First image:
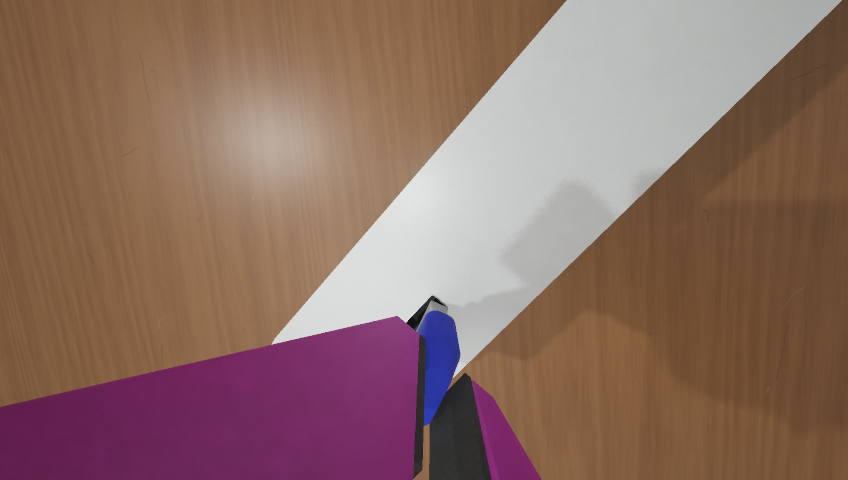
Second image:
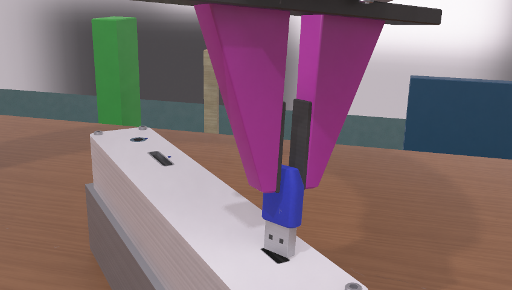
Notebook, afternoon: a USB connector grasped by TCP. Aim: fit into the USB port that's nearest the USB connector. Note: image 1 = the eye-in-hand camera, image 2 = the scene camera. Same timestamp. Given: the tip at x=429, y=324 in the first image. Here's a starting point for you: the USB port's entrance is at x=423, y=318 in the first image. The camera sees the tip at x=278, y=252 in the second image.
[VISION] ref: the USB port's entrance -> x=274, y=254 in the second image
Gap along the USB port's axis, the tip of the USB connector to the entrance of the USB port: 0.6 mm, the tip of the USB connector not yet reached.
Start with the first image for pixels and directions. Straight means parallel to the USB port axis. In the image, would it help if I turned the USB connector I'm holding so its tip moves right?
Yes
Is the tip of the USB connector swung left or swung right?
It's swung left.
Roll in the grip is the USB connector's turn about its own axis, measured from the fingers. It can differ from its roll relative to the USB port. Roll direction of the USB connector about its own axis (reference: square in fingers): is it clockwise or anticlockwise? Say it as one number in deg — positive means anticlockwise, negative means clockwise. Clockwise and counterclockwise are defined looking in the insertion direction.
17
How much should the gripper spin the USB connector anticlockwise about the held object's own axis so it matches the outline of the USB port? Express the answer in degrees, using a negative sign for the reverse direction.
-17
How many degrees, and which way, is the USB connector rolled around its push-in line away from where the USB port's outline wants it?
17° counterclockwise.
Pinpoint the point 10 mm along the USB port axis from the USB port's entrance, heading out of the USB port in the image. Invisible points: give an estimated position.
x=417, y=334
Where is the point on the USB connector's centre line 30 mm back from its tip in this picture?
x=428, y=387
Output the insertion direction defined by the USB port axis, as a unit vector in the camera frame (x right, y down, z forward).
[0.13, -0.15, 0.98]
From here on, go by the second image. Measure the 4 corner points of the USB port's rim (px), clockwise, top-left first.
x=260, y=249, x=272, y=246, x=289, y=260, x=277, y=263
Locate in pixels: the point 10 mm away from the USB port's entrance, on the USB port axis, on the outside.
x=275, y=230
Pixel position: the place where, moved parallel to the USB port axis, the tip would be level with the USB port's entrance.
x=278, y=253
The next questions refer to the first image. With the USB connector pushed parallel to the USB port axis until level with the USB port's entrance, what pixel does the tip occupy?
x=429, y=323
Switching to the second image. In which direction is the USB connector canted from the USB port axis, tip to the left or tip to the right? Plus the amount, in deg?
left, 2°
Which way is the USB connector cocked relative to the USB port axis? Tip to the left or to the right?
left
